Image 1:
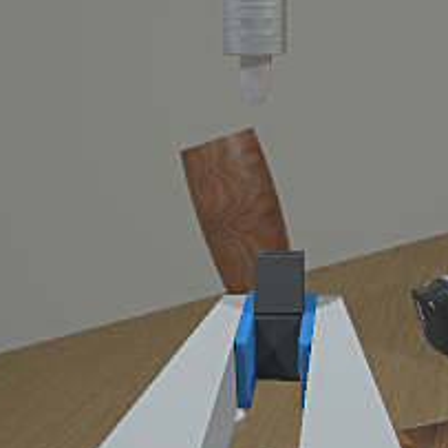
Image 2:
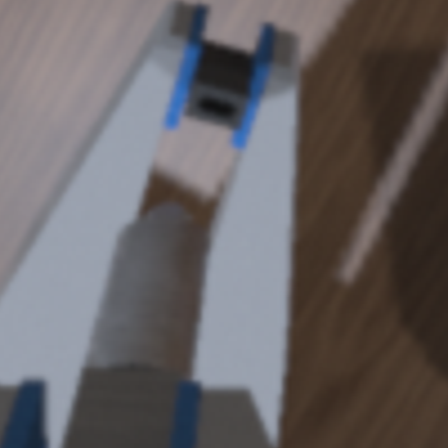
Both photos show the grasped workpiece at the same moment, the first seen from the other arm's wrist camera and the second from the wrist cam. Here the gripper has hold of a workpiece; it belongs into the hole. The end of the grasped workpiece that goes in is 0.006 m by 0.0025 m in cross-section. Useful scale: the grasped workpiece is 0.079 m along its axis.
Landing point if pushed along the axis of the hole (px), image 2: (185, 129)
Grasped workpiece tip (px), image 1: (255, 105)
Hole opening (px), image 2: (216, 107)
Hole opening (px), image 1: (279, 253)
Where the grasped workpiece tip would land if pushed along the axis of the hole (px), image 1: (256, 260)
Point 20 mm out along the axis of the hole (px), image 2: (210, 156)
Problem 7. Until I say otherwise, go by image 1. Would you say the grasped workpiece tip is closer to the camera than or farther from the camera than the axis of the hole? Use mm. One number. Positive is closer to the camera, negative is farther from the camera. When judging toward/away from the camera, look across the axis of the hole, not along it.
4
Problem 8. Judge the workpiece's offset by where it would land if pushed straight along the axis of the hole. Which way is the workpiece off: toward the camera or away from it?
Toward the camera, 4 mm.
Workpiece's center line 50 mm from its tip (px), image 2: (129, 412)
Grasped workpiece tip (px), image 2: (170, 208)
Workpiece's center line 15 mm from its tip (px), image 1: (255, 26)
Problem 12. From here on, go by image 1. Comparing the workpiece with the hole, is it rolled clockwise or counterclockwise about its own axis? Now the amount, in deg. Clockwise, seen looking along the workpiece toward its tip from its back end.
Can't tell exactly from this view: somewhere between 4 degrees clockwise and 26 degrees counterclockwise. A closer look or another angle would help.
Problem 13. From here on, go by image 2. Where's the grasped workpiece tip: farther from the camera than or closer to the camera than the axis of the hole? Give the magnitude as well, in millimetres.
Farther, 5 mm
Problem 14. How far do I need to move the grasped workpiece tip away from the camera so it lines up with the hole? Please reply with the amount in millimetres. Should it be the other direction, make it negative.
-5
